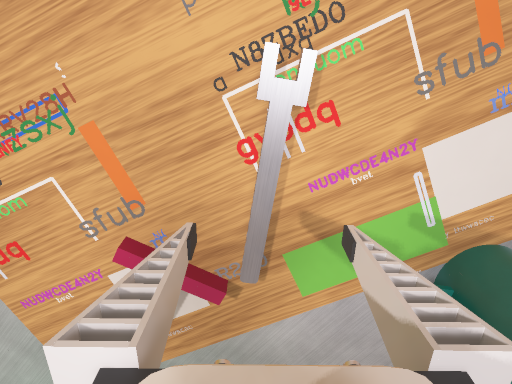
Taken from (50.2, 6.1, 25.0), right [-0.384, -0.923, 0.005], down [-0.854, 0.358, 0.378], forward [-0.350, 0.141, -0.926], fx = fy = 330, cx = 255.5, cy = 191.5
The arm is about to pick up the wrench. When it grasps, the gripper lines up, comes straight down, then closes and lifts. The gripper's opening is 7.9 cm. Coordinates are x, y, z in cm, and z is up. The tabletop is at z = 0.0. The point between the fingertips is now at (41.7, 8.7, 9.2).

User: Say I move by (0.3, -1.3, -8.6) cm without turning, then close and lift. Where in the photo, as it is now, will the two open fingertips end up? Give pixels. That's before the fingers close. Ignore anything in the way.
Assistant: (227, 168) and (329, 170)

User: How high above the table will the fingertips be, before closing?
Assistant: 0.7 cm

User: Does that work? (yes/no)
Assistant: yes
